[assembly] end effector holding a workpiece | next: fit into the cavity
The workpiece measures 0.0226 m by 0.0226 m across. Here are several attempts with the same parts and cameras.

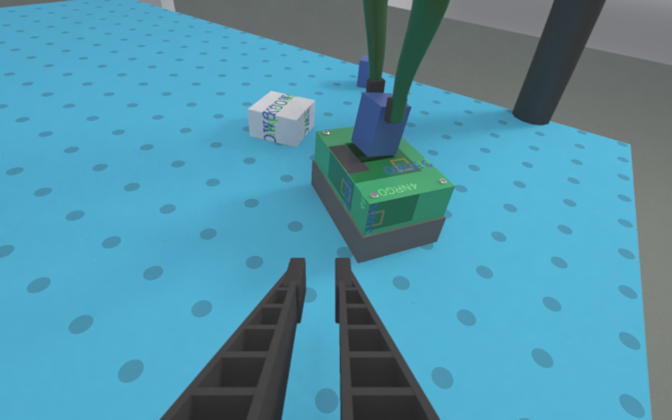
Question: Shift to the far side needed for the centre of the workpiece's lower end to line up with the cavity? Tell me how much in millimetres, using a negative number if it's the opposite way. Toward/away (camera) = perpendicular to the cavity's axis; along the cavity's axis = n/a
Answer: -1.0

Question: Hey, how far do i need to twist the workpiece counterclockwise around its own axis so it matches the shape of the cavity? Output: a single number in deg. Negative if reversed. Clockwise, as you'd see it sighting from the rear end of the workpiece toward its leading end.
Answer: -3.6

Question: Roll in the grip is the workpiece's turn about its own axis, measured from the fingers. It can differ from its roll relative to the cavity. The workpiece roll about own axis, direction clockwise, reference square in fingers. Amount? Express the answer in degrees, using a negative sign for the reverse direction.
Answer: -6.2

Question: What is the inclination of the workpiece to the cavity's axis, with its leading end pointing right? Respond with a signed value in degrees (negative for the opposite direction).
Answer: -5.2

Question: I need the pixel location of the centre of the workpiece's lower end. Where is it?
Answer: (373, 147)

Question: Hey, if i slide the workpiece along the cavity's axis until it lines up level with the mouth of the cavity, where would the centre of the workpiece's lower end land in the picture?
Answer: (372, 149)

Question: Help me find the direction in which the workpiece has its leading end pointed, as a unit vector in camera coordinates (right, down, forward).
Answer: [-0.19, 0.79, 0.58]

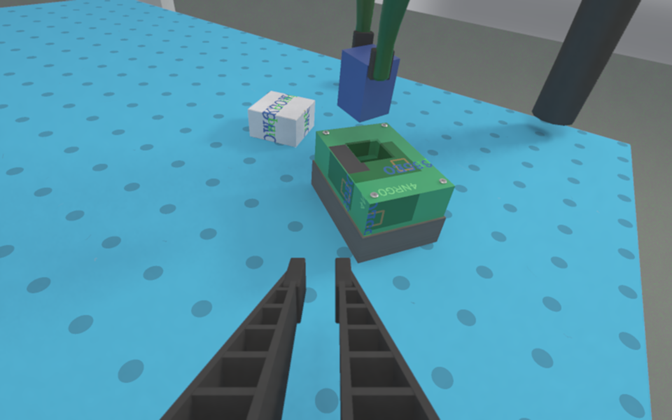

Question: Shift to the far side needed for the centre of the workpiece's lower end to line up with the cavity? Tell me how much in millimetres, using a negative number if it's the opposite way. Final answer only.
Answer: 4.6

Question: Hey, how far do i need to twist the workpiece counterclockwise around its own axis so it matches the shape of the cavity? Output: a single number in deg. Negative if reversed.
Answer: -12.5

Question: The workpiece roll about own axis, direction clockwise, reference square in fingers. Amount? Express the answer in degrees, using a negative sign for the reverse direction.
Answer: -21.6

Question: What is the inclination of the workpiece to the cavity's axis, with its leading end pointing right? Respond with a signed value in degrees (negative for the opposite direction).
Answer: -0.5

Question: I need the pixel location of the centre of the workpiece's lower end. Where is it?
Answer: (362, 109)

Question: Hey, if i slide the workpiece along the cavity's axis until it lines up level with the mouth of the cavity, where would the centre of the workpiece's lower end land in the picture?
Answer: (356, 151)

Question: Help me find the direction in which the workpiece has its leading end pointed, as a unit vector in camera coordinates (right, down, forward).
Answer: [-0.08, 0.71, 0.70]

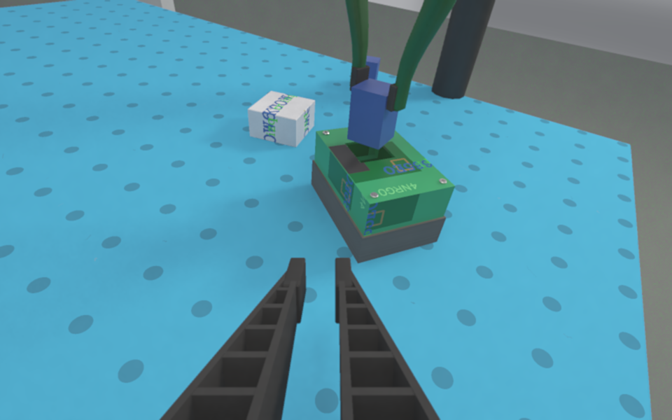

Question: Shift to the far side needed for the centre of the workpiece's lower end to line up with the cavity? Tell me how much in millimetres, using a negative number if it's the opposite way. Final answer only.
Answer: 2.0

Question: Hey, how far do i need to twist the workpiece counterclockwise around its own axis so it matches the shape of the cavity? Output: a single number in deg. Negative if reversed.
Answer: -34.9

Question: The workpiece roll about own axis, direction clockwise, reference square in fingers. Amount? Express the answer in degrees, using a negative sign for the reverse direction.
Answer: -16.9

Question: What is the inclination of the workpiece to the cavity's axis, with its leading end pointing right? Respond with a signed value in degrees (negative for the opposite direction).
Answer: 1.7

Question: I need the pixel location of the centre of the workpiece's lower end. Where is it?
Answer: (370, 137)

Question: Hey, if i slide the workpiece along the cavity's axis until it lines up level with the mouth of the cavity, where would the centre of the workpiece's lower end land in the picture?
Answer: (368, 151)

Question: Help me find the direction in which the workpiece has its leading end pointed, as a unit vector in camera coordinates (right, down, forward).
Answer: [-0.06, 0.79, 0.61]

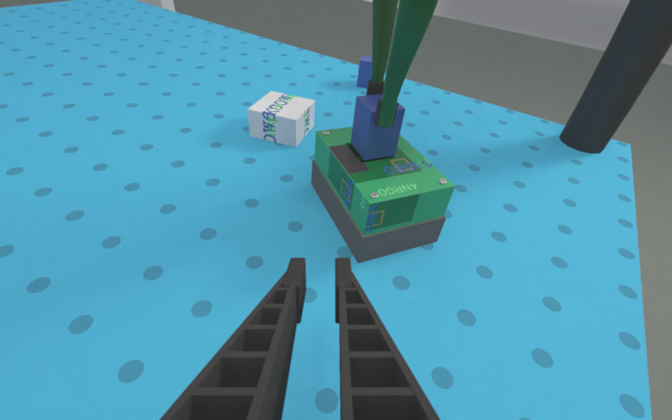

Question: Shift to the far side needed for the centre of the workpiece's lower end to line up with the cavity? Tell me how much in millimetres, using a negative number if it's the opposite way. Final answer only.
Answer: -1.5

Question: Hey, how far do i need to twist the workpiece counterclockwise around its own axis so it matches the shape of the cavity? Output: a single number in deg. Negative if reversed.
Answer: 1.7

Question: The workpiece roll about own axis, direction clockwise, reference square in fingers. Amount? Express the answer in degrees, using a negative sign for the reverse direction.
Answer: -14.8

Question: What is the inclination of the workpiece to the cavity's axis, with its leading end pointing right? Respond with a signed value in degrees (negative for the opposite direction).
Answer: 0.0

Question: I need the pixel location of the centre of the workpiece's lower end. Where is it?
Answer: (372, 149)

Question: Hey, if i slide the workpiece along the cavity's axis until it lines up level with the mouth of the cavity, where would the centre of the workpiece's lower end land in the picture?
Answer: (372, 149)

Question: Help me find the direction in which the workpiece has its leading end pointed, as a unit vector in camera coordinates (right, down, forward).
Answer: [-0.08, 0.75, 0.65]
